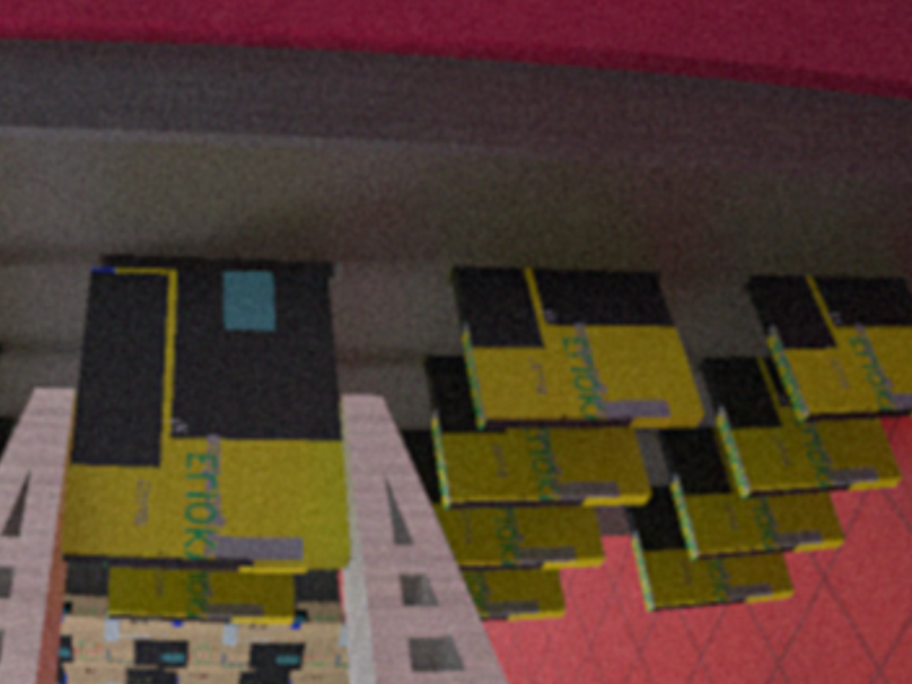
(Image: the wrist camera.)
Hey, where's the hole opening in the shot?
(220, 269)
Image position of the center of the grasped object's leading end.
(209, 276)
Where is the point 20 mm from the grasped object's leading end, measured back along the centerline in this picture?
(207, 442)
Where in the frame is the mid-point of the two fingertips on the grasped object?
(207, 418)
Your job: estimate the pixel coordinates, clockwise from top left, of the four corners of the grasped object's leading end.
(91, 266), (328, 272), (326, 286), (92, 280)
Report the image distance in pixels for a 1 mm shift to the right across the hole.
9.5
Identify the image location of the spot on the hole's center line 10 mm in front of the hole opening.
(220, 343)
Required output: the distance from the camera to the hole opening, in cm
11.0 cm
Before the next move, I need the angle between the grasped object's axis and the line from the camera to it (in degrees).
48°
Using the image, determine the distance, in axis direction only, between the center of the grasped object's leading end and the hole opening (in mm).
3.2 mm
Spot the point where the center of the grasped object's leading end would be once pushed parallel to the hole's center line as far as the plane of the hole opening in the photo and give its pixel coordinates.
(209, 254)
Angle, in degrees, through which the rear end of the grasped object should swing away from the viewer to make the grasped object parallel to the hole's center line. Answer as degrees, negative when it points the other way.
-1
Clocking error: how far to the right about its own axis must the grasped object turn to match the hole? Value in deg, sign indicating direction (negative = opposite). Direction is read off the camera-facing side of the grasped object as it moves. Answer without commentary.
+1
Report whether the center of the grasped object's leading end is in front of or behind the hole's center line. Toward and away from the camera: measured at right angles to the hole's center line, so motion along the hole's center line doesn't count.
In front
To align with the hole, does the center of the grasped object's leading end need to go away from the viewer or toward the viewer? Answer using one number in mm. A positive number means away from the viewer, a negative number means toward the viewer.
+2.3
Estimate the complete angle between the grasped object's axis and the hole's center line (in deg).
1°
